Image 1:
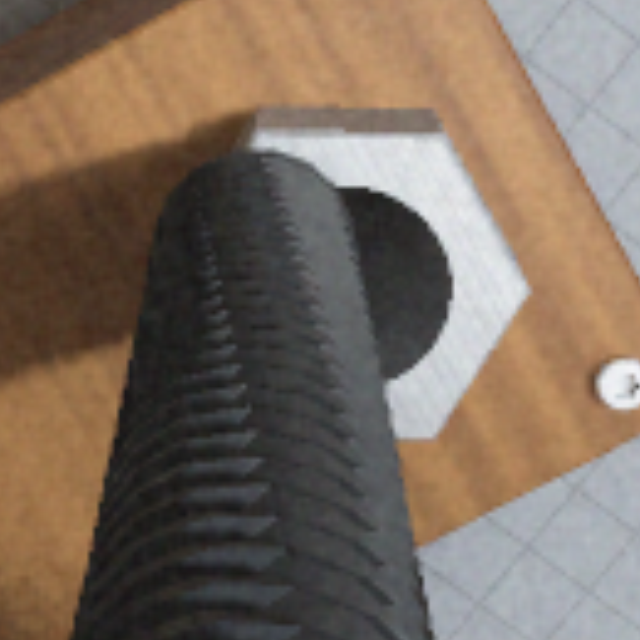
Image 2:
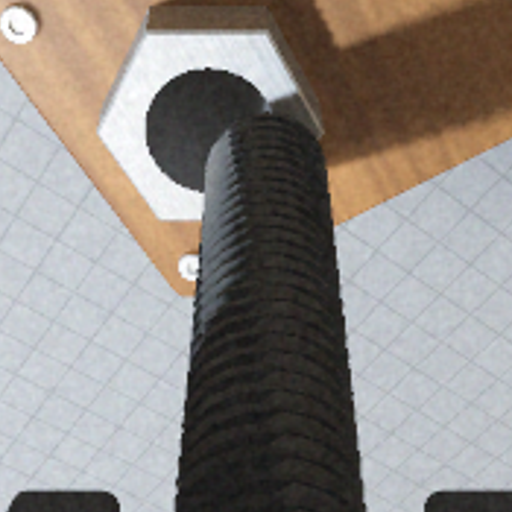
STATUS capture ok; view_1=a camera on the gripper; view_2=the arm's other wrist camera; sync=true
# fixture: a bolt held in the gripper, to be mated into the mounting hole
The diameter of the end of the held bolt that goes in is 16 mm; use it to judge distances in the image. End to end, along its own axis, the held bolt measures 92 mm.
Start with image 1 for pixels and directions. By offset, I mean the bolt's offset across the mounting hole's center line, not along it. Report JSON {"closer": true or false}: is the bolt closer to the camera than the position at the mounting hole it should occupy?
{"closer": true}
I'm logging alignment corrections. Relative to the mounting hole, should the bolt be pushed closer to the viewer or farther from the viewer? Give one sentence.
It should be pushed farther from the viewer.
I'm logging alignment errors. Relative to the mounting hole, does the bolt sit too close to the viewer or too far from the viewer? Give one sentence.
It sits too close to the viewer.
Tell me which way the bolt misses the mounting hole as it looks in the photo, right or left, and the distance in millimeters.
Left, 7 millimeters
